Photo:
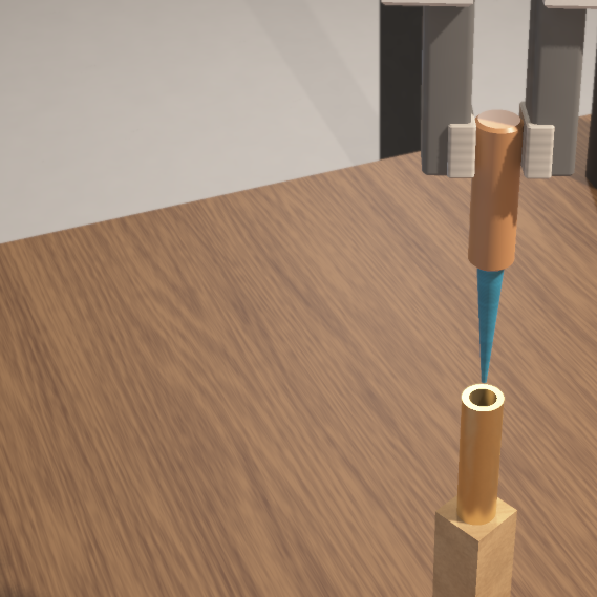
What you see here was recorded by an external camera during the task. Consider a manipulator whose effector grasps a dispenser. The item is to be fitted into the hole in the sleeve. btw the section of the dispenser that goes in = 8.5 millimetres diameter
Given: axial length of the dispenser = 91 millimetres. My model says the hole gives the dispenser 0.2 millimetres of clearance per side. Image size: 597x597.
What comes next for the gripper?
It's lined up and straight, so push it straight in.

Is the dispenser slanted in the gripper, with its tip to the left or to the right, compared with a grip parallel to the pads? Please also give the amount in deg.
0°
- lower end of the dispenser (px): (483, 381)
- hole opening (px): (482, 397)
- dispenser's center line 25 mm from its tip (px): (487, 316)
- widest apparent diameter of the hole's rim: 28 px
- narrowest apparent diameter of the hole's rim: 18 px
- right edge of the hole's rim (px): (497, 398)
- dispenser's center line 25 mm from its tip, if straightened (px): (487, 316)
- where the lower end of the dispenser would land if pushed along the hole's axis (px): (483, 397)
